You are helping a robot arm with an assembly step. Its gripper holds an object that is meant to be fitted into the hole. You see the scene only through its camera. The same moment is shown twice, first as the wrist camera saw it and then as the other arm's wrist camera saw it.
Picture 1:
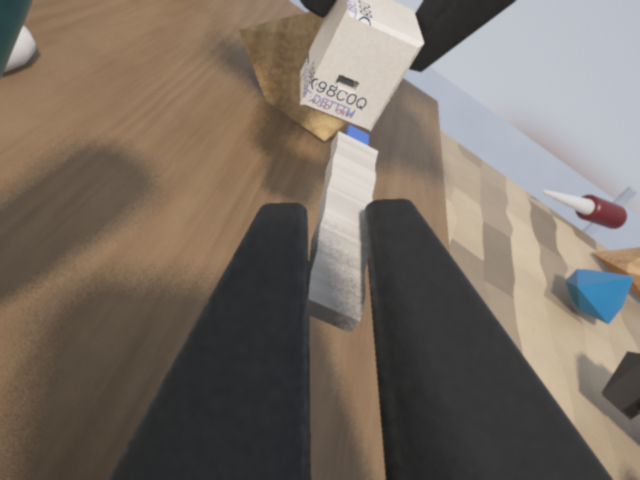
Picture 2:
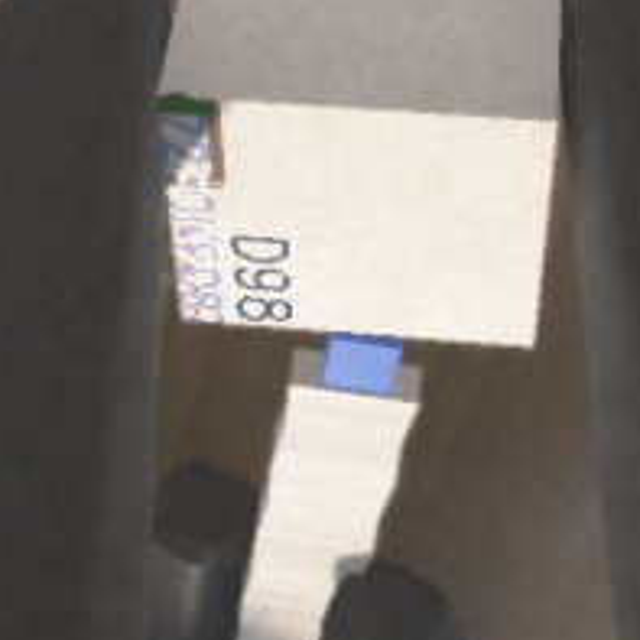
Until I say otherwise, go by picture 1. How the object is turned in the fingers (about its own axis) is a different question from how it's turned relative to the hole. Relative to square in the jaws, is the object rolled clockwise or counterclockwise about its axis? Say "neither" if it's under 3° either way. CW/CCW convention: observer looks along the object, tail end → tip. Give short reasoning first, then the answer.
Across its tip, its midline runs from (346, 128) to (366, 139)
Square in the fingers, that would run from (345, 133) to (368, 134)
So it's rolled about 28° clockwise
Answer: Clockwise
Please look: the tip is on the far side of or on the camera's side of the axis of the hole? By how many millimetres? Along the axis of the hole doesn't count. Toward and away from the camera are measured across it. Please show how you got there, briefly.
Picture 1: tip at (356, 134), hole at (346, 84)
Picture 2: tip at (368, 330), hole at (348, 131)
Let g be the gap along the axis, d the offset away from picture 1's camera, and s the offset to the right in picture 1
s ≈ 0.9 mm
In picture 1 it looks 8.8 mm out along the axis: 0.49 g + 0.87 d - 0.01 s = 8.8
In picture 2 it looks 11.6 mm out along the axis: 0.68 g - 0.58 d + 0.45 s = 11.6
Solving: g = 17.0 mm, d = 0.6 mm
Answer: Far side, 0.6 mm
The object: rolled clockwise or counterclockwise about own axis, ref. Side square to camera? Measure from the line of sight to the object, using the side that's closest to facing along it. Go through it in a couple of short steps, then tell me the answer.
Across its tip, its midline runs from (346, 128) to (366, 139)
Square to the camera, that would run from (345, 132) to (368, 135)
So it's rolled about 21° clockwise
Answer: Clockwise
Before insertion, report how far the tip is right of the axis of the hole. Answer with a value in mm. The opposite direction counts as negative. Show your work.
Tip at (356, 134), hole at (346, 84)
Gap along the axis ≈ 17.0 mm
Pushed straight in, it lands at (351, 86)
Its miss has a component of 4.4 px right
Scale that way ≈ 4.99 px/mm
Offset = 4.4 / 4.99 = 0.9 mm
Answer: 0.9
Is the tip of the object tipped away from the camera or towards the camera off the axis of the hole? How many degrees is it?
Away, 5°
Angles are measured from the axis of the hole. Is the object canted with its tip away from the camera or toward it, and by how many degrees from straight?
Tip away from the camera, 5°
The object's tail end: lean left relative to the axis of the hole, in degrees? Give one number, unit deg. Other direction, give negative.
7
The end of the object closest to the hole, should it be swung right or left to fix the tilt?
It should be swung left.
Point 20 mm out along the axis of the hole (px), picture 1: (352, 141)
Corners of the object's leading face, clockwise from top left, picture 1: (349, 124), (369, 134), (364, 143), (343, 133)
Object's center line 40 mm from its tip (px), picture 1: (333, 288)
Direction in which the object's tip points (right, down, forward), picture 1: [0.12, -0.63, 0.76]
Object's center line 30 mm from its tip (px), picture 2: (300, 585)
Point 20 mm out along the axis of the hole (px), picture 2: (350, 360)
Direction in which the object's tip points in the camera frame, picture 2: [0.13, -0.67, -0.73]
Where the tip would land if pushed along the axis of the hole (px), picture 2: (368, 132)
